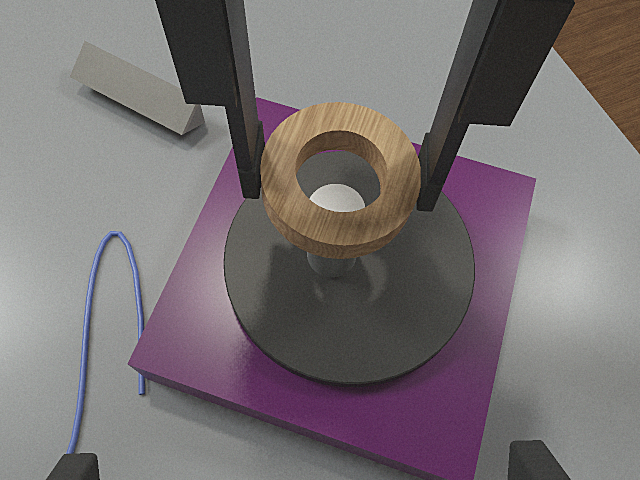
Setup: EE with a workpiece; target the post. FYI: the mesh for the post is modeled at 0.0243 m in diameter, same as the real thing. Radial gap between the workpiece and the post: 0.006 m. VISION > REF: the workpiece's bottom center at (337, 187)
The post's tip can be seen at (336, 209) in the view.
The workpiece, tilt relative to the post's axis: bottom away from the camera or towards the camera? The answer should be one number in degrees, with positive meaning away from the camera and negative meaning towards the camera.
3
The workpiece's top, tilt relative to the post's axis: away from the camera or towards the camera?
Towards
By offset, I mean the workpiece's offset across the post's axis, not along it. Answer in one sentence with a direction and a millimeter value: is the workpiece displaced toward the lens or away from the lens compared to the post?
It is displaced 8 mm away from the lens.
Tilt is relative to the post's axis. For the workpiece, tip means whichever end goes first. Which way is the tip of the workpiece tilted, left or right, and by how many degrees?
Left, 3 degrees
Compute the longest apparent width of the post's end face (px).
58 px
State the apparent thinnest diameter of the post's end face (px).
51 px
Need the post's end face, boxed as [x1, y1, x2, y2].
[307, 183, 365, 235]
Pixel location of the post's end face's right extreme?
(365, 211)
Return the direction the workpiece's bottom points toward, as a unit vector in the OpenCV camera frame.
[-0.07, 0.37, 0.93]
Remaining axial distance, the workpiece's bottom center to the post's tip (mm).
3 mm
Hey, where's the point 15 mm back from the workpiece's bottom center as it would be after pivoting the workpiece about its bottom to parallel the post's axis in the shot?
(339, 168)
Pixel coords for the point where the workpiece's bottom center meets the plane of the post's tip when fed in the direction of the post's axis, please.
(337, 191)
